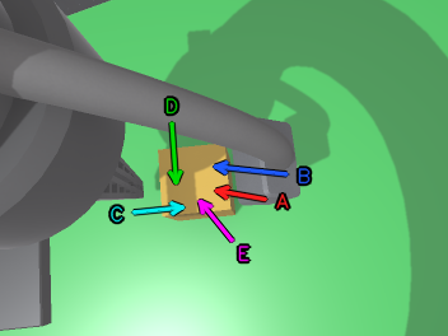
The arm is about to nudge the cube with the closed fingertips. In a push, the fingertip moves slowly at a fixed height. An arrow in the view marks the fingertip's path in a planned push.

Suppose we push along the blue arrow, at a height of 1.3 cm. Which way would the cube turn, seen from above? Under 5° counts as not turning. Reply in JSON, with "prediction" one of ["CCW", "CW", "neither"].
{"prediction": "CCW"}
